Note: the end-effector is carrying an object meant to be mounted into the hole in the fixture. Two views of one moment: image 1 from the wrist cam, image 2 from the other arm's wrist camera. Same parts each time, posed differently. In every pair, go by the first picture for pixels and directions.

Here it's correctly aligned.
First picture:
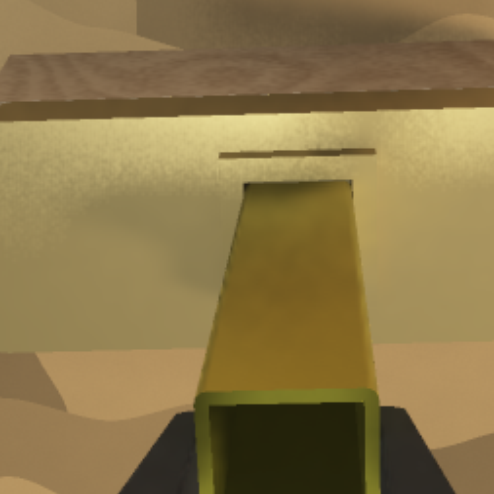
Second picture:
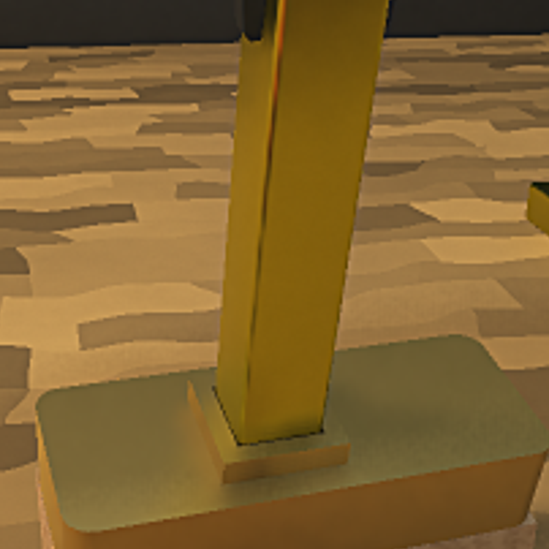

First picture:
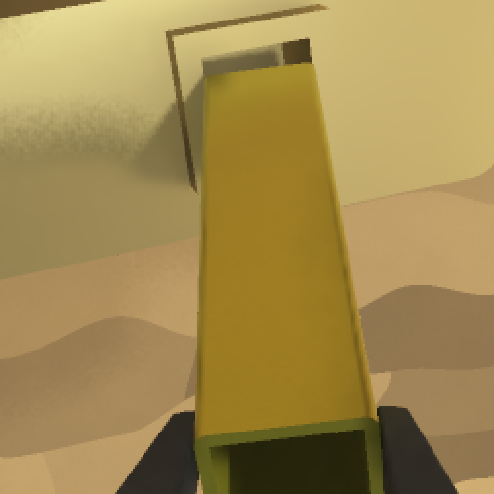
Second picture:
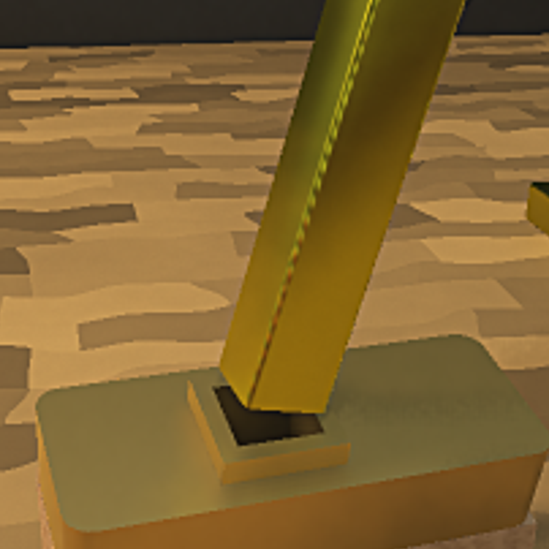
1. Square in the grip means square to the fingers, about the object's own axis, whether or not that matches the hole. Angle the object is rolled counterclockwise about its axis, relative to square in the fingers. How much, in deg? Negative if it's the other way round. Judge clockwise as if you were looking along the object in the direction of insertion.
4
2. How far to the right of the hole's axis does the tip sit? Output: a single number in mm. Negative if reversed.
-0.7
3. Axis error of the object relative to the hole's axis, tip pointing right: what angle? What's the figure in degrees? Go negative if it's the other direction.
14
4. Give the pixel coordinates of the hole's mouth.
(263, 103)
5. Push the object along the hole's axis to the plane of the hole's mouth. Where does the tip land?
(259, 116)

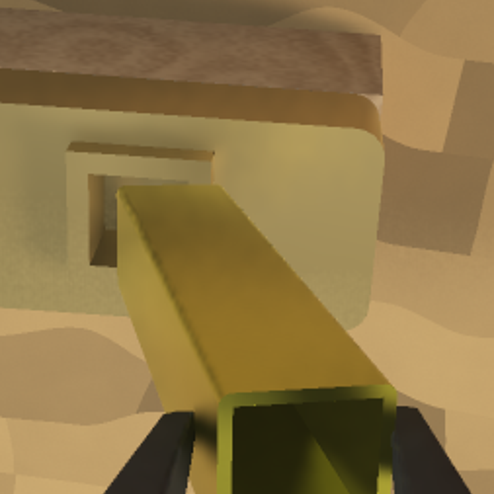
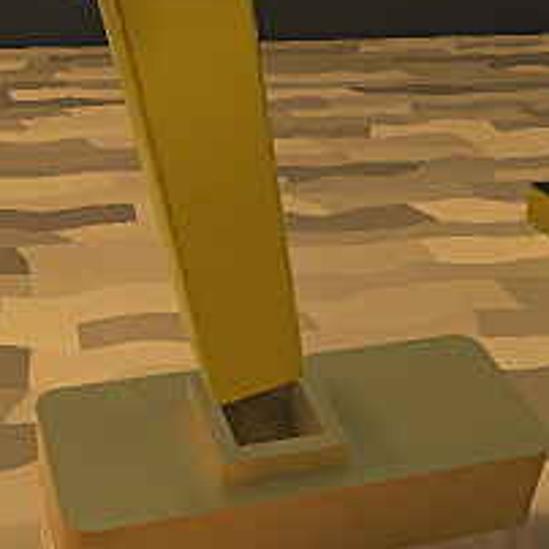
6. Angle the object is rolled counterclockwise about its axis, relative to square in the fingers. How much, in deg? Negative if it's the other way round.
-4
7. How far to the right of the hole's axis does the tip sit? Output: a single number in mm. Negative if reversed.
6.9
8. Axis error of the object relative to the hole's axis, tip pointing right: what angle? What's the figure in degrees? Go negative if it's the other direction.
-12
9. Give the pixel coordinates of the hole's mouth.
(138, 224)
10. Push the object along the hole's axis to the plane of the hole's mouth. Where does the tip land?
(183, 193)

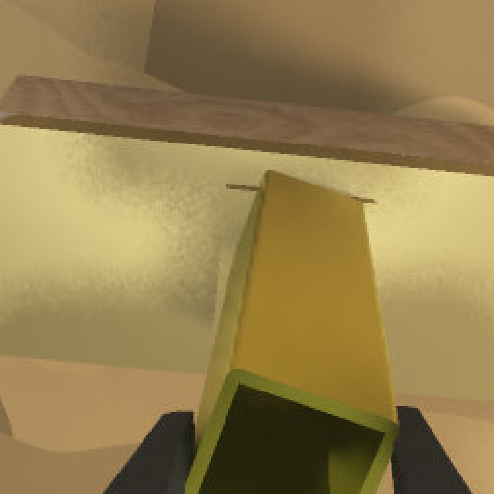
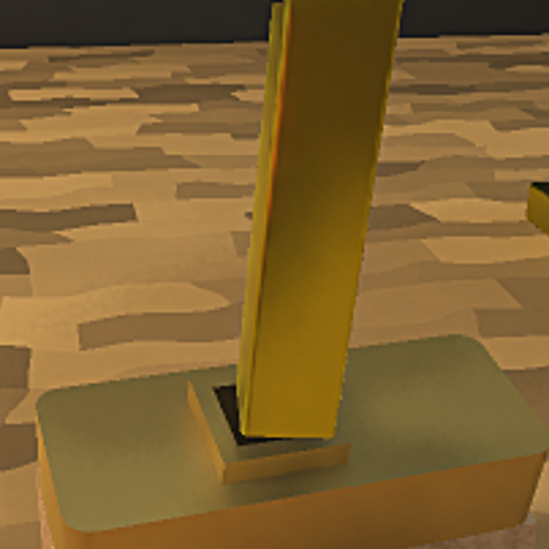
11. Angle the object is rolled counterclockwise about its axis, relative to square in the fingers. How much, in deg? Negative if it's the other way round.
-22
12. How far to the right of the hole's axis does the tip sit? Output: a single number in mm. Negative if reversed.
0.6
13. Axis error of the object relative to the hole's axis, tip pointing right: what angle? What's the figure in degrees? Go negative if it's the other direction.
3
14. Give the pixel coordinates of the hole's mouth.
(293, 270)
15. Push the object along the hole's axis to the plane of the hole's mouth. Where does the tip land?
(296, 227)

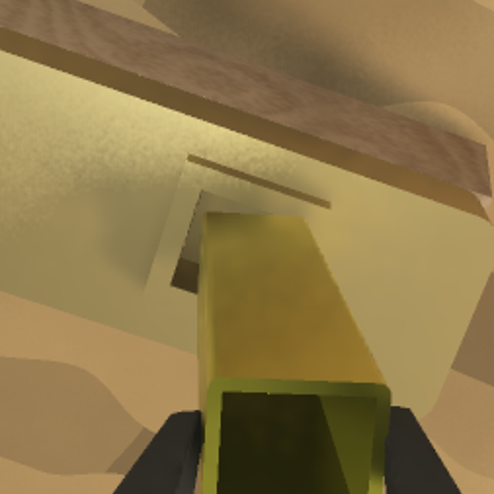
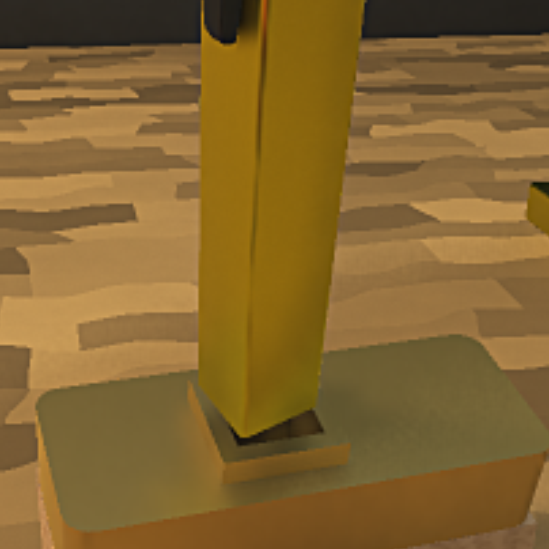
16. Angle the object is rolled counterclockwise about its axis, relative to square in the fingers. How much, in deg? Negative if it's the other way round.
-6
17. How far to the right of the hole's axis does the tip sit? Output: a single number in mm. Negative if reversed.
3.5
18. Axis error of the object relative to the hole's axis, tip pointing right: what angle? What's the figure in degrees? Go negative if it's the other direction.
-5
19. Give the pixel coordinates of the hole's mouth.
(235, 255)
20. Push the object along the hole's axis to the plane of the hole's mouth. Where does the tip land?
(253, 256)
